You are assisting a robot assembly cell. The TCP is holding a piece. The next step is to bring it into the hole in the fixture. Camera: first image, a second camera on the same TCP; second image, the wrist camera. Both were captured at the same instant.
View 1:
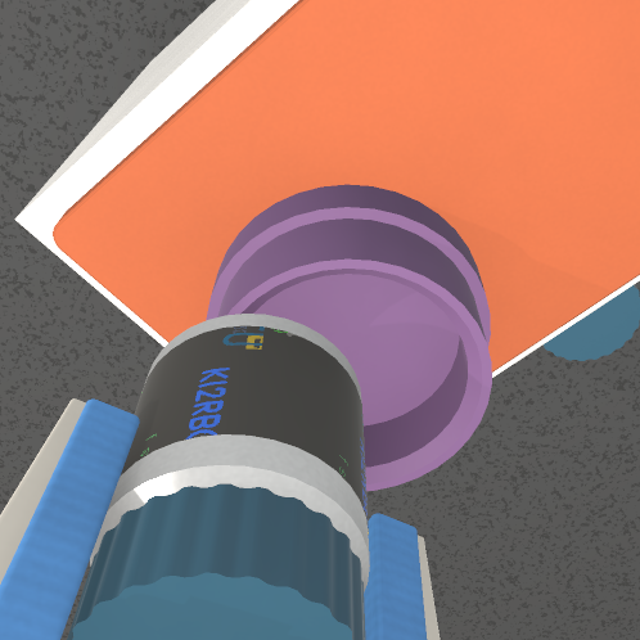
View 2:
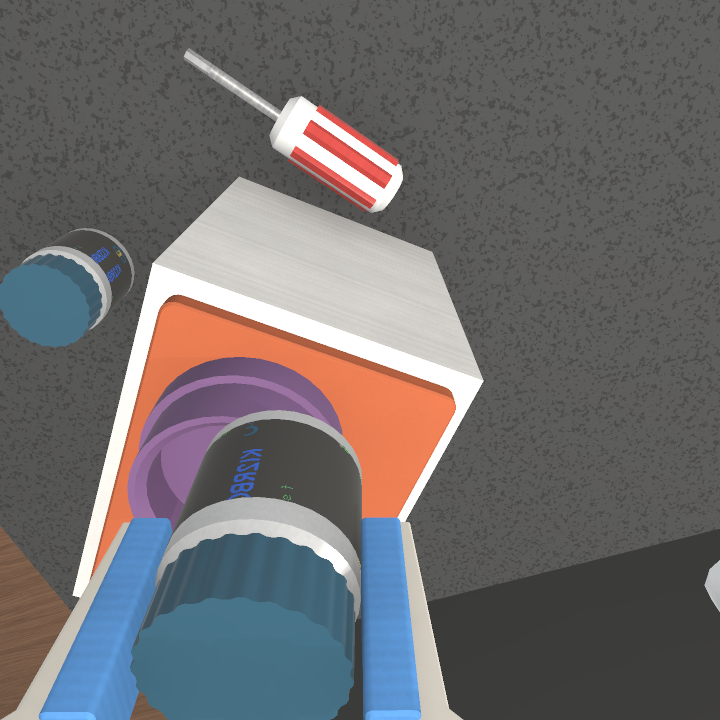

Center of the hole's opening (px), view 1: (349, 385)
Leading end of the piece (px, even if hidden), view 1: (255, 396)
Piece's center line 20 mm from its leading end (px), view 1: (242, 488)
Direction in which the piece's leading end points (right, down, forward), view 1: [-0.03, -0.47, 0.88]
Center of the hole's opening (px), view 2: (230, 502)
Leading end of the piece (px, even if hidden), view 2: (283, 472)
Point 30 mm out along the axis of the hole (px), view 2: (199, 614)
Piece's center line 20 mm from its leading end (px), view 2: (270, 538)
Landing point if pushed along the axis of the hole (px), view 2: (283, 471)
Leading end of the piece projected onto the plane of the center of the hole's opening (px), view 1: (255, 395)
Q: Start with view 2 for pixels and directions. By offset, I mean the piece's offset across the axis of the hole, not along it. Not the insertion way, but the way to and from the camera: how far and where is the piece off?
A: 12 mm too close to the camera
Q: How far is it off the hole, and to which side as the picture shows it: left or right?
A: 10 mm to the right
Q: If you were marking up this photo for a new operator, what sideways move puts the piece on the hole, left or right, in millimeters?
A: Left, 10 mm
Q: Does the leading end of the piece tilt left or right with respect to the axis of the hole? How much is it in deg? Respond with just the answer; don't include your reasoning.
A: 1° right
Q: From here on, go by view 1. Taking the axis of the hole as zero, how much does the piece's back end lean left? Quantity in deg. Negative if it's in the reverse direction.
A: -1
